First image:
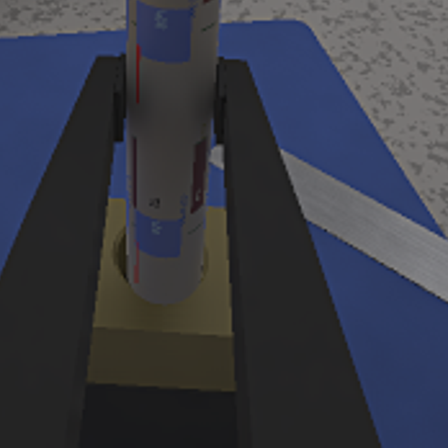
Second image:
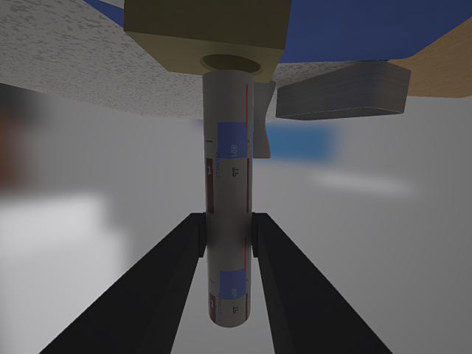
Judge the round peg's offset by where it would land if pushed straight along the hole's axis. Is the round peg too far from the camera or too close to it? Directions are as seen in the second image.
Too close to the camera, by 12.1 mm.
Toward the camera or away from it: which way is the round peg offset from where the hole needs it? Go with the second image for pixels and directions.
Toward
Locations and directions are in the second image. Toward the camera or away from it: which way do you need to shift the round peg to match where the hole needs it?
Away
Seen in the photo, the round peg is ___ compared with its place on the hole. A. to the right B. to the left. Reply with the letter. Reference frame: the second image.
B
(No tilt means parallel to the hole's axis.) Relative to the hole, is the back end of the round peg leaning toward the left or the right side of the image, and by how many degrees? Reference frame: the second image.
Toward the right side, 7 degrees
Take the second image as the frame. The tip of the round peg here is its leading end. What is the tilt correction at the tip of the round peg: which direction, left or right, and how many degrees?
Right, 7°
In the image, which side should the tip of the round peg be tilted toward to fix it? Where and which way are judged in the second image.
Right
